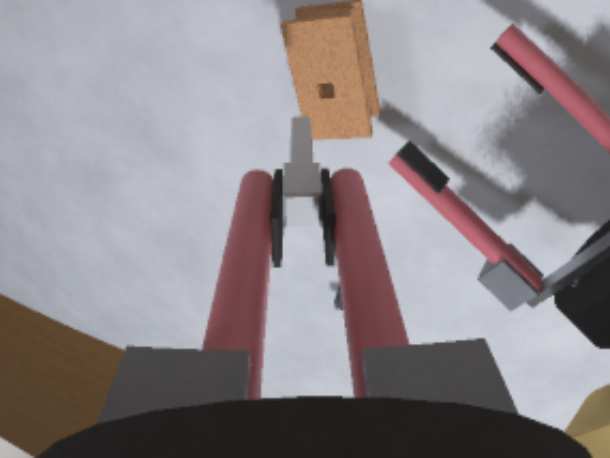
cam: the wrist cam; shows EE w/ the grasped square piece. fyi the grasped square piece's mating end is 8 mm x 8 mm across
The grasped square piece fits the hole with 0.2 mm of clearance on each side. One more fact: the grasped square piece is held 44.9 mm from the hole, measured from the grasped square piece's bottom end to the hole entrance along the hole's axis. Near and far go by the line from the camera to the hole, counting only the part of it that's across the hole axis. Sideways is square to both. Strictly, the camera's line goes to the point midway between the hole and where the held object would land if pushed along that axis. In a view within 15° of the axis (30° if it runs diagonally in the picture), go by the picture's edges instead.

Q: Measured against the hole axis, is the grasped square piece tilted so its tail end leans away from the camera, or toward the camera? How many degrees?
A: Toward, 19 degrees

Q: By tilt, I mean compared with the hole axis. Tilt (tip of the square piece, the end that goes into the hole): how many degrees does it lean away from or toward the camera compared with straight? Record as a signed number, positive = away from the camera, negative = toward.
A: 19°

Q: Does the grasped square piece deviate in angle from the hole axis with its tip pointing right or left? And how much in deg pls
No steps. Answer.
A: Left, 9 degrees

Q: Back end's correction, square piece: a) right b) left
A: b

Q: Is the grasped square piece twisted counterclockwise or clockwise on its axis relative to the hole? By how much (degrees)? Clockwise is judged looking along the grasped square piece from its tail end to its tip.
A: Hard to tell from this view: somewhere between 41 degrees clockwise and 5 degrees clockwise. A closer look or another angle would help.

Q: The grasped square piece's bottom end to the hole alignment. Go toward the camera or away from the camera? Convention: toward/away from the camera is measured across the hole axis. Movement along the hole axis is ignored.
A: Away

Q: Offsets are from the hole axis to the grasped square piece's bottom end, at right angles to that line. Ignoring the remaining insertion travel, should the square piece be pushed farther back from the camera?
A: Yes.
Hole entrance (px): (326, 91)
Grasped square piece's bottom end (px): (300, 125)
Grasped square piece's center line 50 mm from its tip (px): (301, 172)
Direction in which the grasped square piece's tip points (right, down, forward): [-0.03, -0.31, 0.95]
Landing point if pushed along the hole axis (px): (327, 82)
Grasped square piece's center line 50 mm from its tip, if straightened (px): (259, 195)
